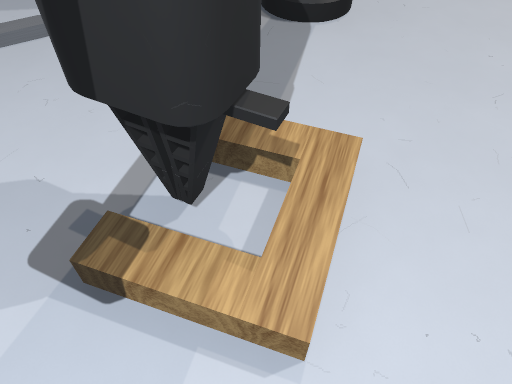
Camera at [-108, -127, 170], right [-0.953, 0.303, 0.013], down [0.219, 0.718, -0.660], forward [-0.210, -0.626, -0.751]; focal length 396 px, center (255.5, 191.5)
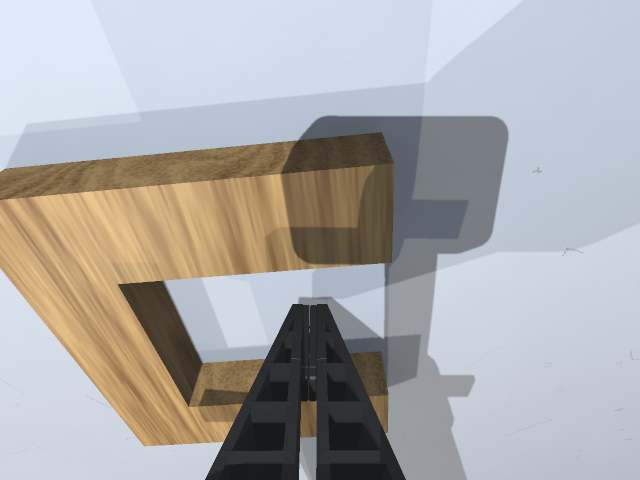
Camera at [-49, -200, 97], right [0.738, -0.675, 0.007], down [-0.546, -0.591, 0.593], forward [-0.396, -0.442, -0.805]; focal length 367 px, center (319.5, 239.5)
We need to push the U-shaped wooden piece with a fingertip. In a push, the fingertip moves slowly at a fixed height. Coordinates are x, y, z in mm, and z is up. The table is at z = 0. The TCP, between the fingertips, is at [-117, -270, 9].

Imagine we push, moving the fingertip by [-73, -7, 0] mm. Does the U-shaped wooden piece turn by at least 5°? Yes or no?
Yes

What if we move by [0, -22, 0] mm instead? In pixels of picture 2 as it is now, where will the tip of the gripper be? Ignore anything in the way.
[350, 345]

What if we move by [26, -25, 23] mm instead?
[427, 376]
